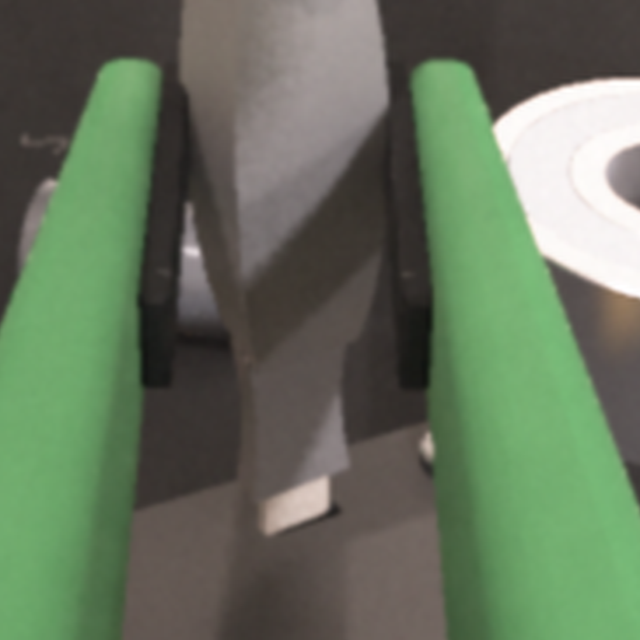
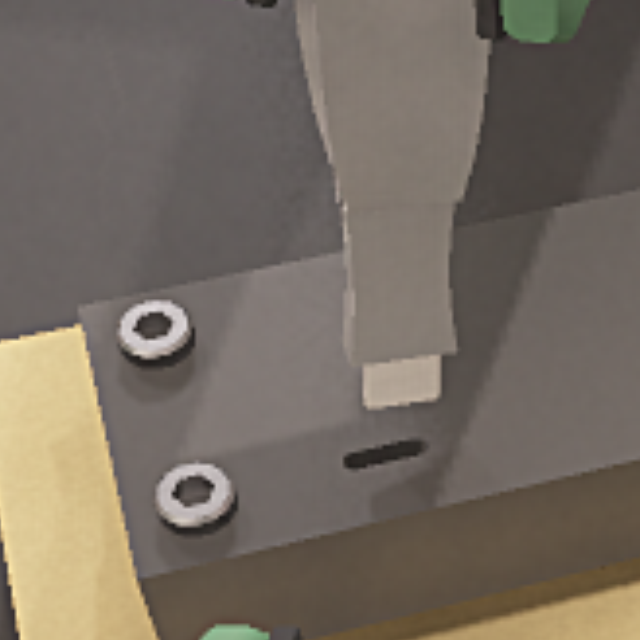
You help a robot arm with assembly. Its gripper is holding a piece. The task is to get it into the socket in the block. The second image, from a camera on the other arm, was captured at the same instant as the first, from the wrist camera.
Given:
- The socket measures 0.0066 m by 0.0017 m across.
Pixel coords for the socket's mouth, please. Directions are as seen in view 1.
[303, 517]

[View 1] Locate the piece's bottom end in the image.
[294, 519]

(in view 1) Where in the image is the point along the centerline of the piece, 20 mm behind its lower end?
[289, 335]

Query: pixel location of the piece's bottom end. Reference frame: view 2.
[401, 400]

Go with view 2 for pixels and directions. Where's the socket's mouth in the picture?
[385, 454]

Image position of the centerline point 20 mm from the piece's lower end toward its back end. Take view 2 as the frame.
[395, 187]

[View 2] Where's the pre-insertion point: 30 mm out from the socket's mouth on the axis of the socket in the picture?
[334, 163]

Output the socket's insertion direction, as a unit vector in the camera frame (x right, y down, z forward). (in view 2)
[-0.05, 0.56, 0.82]

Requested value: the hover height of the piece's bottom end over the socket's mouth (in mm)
2.8 mm

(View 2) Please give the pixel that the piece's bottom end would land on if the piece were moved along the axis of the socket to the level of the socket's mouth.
[405, 423]

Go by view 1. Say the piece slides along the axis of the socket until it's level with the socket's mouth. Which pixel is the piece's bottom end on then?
[293, 546]

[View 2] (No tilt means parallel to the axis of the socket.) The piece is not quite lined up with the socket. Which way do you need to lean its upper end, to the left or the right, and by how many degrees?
To the left, 5.3°

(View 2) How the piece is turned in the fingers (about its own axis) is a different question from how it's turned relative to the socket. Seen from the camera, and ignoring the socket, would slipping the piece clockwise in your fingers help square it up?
Yes

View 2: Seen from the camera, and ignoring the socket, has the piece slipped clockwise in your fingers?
No

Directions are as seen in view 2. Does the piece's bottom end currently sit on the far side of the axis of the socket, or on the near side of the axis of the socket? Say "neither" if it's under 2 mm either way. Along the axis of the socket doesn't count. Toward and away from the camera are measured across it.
Far side

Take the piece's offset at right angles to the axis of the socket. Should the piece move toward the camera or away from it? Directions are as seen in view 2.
toward

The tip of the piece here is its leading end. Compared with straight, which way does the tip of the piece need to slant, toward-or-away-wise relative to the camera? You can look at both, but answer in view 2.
Away from the camera

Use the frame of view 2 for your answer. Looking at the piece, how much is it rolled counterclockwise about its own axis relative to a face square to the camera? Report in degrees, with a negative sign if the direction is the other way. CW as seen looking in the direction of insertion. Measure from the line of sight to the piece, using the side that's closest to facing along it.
11.8

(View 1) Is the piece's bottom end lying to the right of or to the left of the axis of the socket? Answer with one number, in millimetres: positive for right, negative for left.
-0.7

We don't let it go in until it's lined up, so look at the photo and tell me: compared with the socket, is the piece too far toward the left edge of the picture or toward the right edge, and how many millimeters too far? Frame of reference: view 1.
Toward the left edge, 0.7 mm
